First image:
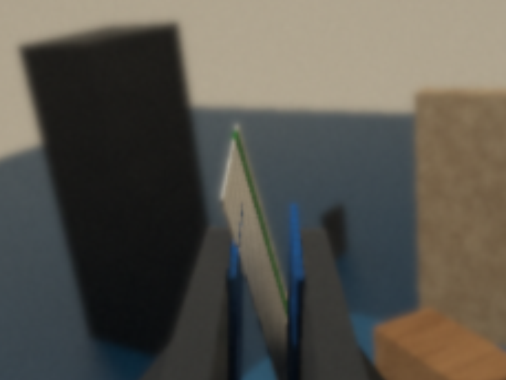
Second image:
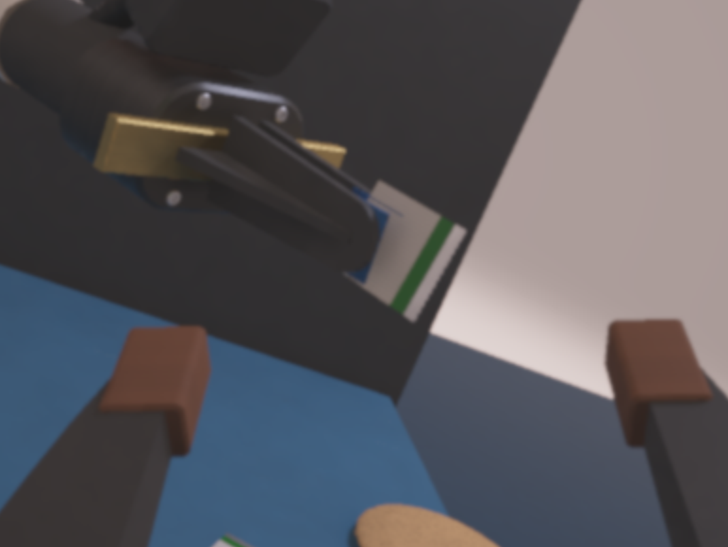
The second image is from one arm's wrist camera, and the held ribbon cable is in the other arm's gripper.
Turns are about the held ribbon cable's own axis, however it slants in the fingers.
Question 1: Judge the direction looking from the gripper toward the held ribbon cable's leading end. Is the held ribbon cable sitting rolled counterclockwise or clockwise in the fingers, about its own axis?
counterclockwise
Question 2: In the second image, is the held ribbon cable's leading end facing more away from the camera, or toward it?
toward
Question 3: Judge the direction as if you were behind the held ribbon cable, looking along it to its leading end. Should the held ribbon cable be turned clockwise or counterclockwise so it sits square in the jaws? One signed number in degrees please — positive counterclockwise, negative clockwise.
-16
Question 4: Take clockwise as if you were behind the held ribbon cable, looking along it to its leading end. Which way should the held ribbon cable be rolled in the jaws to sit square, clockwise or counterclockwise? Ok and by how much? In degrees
16° clockwise
